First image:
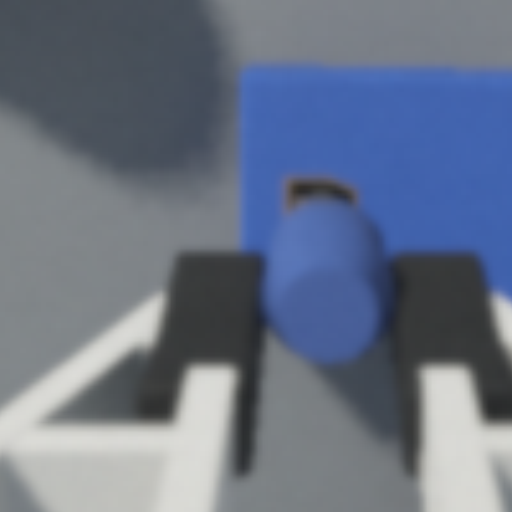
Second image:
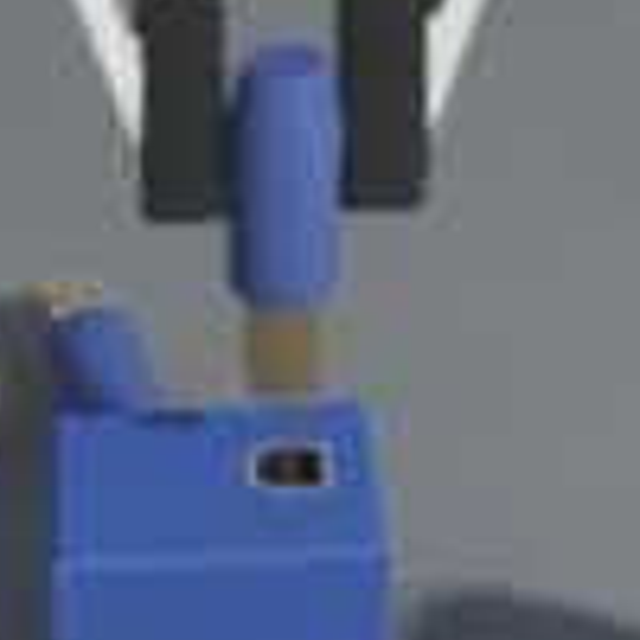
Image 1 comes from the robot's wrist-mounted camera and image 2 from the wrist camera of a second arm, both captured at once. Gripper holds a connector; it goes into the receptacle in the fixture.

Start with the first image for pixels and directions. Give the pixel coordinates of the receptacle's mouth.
(321, 216)
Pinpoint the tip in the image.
(328, 233)
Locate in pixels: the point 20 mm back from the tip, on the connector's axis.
(328, 272)
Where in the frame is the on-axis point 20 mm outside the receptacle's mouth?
(322, 248)
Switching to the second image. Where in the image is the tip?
(282, 381)
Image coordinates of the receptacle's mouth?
(288, 466)
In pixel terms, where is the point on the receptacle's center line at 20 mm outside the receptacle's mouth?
(288, 308)
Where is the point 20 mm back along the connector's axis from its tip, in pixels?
(283, 214)
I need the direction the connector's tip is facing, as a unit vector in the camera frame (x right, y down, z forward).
[0.07, 0.74, 0.67]
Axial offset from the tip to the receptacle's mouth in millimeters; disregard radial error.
11.0 mm
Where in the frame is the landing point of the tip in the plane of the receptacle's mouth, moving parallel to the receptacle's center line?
(282, 466)
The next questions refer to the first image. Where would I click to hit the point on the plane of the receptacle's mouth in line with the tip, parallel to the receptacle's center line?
(327, 216)
